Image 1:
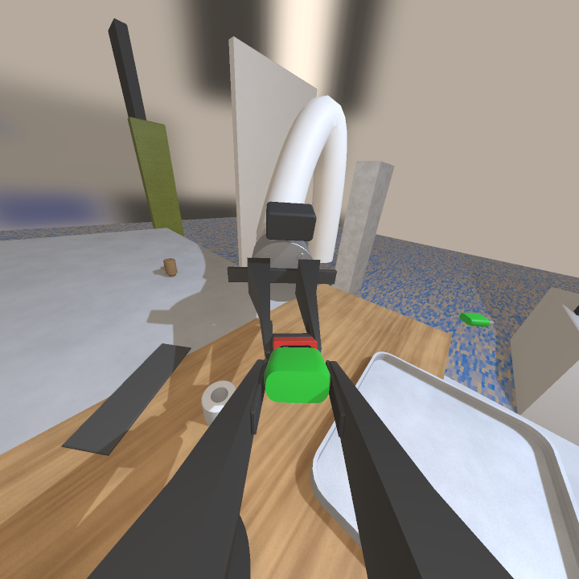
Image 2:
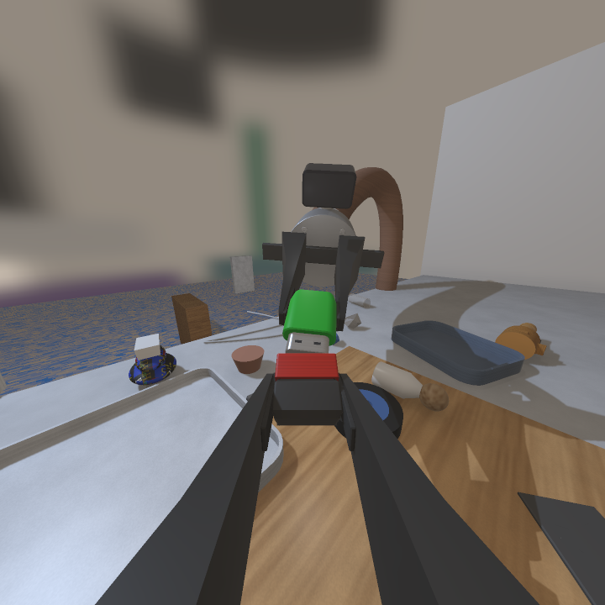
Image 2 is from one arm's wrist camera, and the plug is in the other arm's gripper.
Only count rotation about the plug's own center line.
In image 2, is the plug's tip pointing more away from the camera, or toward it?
Toward
